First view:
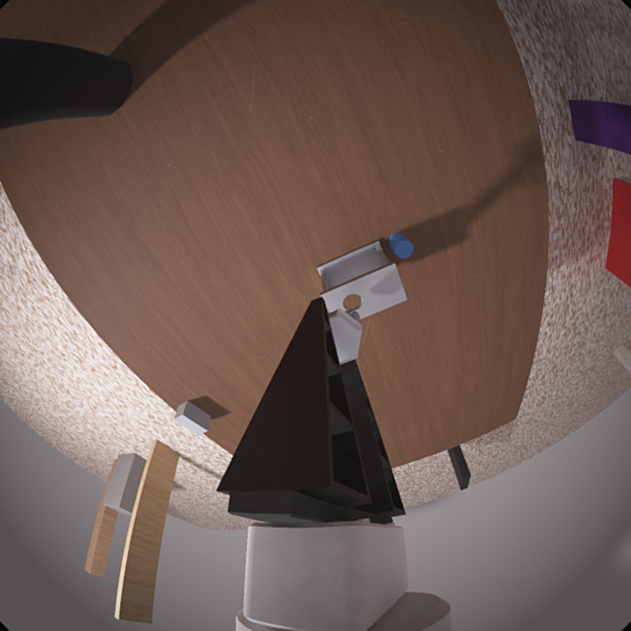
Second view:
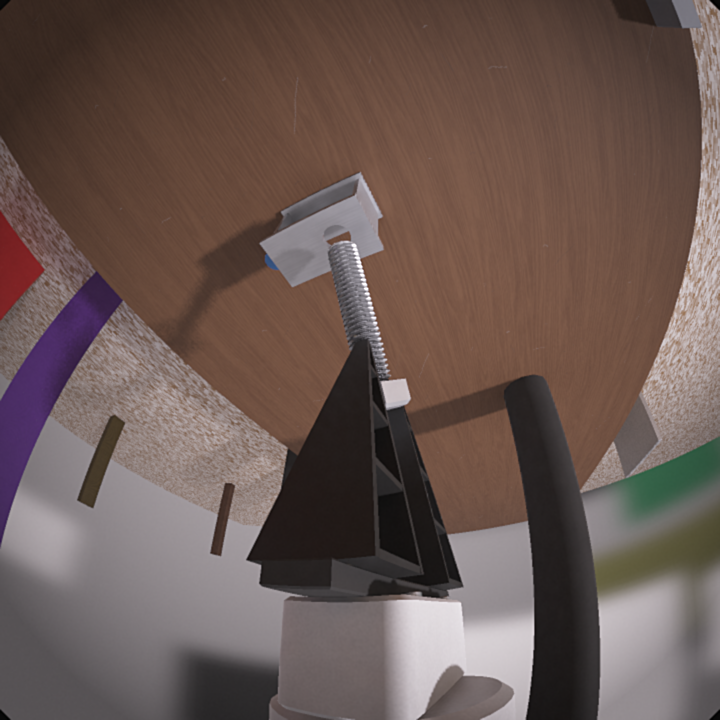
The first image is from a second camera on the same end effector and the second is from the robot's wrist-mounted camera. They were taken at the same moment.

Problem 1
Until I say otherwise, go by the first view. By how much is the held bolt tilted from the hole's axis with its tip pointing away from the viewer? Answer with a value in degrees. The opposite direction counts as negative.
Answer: 32

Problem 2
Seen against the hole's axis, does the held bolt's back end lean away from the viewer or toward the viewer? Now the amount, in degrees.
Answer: toward, 32°

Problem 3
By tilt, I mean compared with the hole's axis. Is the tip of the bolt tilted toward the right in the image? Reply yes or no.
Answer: yes

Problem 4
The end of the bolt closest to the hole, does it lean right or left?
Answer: It leans right.

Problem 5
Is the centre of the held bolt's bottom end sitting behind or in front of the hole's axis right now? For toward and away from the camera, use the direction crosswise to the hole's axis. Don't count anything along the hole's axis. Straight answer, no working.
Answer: behind

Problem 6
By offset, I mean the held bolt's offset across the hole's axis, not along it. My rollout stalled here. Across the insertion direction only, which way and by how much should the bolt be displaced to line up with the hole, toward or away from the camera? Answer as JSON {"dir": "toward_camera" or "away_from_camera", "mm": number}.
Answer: {"dir": "toward_camera", "mm": 1.3}

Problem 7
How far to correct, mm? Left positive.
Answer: -5.3 mm

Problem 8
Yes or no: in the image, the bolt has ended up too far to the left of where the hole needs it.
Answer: Yes
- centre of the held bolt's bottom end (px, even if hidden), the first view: (350, 319)
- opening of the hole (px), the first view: (352, 302)
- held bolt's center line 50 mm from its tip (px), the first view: (342, 328)
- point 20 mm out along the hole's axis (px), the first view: (356, 316)
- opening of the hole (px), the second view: (336, 237)
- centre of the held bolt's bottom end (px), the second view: (341, 248)
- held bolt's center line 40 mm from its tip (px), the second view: (358, 318)
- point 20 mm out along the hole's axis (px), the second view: (332, 254)
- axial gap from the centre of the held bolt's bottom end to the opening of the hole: 19.1 mm
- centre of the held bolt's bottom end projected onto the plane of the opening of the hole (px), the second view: (344, 233)
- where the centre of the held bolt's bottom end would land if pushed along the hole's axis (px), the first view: (346, 305)

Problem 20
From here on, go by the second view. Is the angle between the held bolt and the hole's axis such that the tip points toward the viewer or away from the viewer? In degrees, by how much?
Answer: toward, 25°

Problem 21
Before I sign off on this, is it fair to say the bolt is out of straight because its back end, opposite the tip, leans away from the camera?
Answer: Yes
